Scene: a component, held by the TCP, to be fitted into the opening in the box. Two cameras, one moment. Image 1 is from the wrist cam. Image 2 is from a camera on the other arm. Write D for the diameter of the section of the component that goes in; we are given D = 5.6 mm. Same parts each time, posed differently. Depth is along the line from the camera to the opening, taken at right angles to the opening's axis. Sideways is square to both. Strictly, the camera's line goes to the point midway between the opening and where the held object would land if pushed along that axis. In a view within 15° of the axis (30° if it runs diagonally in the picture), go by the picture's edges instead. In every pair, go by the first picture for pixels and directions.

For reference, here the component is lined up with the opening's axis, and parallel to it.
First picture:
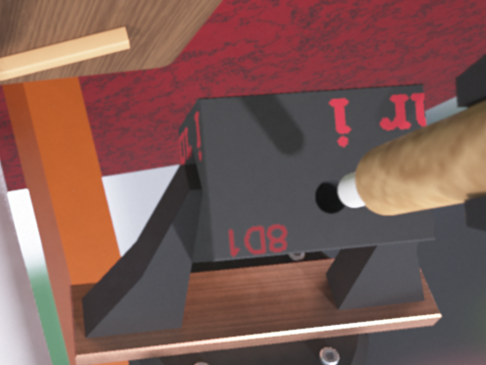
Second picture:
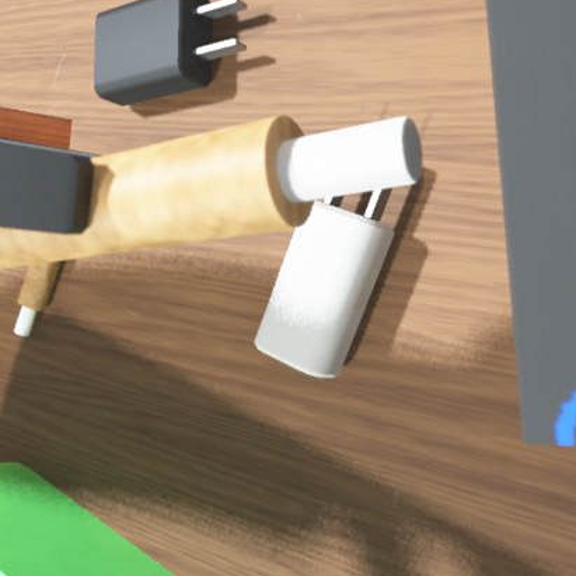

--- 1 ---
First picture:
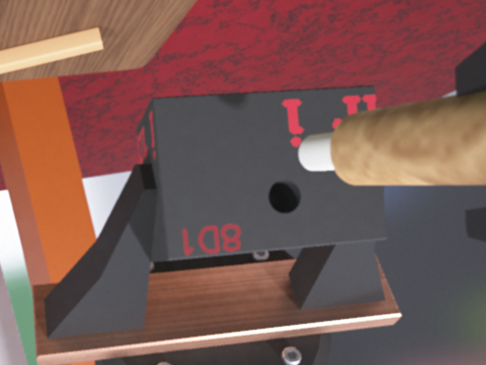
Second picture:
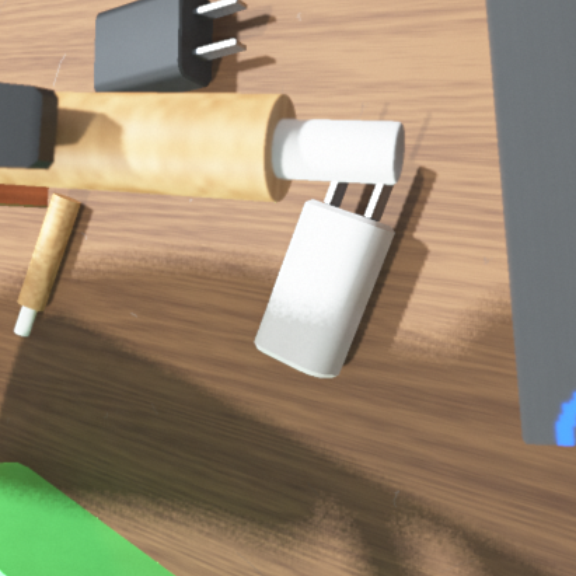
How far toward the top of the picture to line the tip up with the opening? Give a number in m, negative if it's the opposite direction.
-0.0051
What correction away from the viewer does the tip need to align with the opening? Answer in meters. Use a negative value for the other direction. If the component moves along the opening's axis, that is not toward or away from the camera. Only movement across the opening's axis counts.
-0.0023
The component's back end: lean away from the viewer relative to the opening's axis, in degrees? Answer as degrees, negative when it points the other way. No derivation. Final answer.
8
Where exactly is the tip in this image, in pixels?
(312, 152)
